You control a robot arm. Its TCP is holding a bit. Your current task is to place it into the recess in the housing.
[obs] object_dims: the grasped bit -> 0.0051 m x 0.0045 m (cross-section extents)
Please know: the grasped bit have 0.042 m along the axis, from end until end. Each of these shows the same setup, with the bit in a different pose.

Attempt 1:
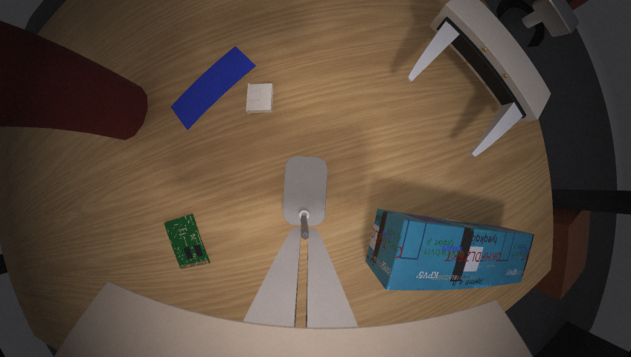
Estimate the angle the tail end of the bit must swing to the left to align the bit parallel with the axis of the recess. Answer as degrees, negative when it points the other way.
2

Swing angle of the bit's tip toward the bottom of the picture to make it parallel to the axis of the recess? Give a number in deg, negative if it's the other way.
5
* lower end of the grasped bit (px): (303, 218)
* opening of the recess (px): (304, 215)
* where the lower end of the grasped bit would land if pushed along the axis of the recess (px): (304, 213)
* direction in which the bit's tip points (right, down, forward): [-0.07, -0.05, 1.00]

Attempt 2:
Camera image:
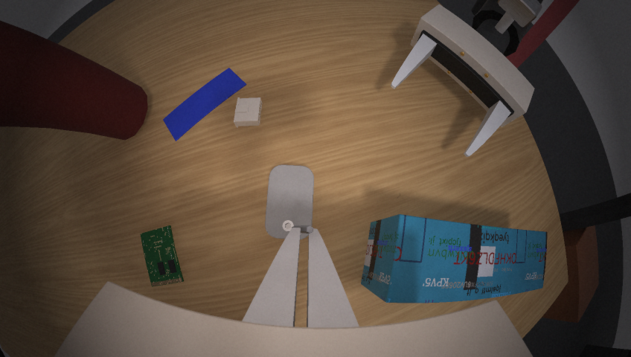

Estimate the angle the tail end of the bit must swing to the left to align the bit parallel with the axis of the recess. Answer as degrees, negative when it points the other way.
16

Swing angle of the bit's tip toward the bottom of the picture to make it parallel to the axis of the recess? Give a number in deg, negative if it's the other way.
2
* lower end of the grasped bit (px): (294, 228)
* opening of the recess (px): (288, 225)
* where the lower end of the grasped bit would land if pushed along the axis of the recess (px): (294, 229)
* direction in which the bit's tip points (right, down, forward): [-0.32, 0.24, 0.92]

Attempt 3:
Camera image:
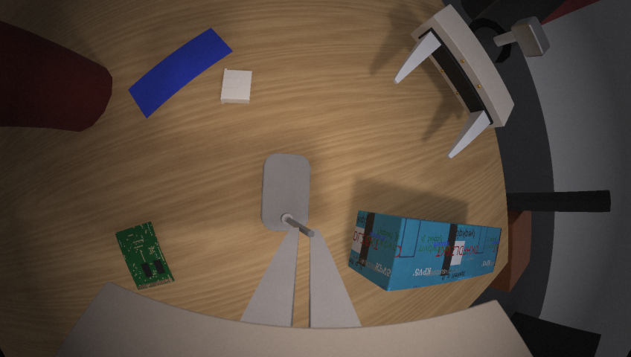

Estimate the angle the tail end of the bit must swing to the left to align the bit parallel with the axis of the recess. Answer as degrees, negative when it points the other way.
7

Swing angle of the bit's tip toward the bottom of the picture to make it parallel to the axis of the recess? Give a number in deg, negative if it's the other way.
4
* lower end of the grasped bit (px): (288, 220)
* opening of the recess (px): (287, 219)
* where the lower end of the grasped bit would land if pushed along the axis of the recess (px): (287, 219)
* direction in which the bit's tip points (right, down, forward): [-0.43, -0.01, 0.90]

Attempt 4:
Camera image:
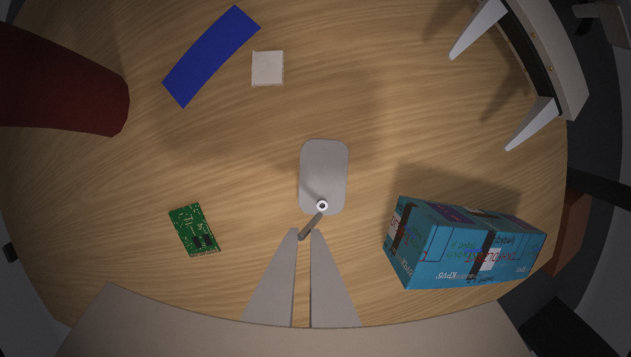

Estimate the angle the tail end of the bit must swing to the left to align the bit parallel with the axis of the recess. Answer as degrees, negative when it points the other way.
-19

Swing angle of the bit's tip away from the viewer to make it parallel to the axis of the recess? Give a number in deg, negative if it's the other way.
-4
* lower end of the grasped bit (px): (320, 214)
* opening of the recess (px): (322, 205)
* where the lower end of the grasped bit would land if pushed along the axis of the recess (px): (319, 208)
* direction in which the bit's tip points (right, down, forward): [0.31, -0.17, 0.94]

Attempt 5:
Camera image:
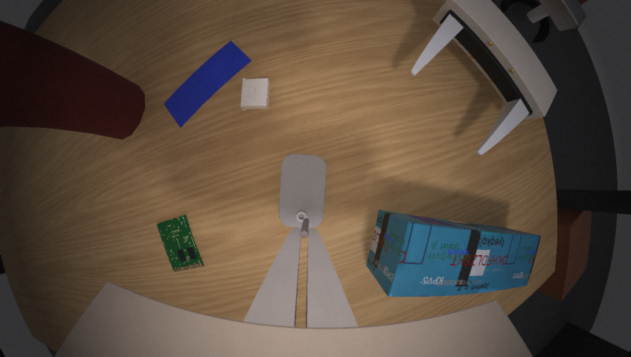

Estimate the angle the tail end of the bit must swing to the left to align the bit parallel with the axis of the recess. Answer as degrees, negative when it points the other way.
-1

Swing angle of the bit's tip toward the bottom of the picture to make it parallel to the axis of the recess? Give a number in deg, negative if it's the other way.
0
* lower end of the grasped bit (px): (306, 221)
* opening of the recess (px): (301, 216)
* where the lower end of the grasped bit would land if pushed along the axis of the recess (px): (306, 217)
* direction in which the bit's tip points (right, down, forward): [-0.01, 0.03, 1.00]
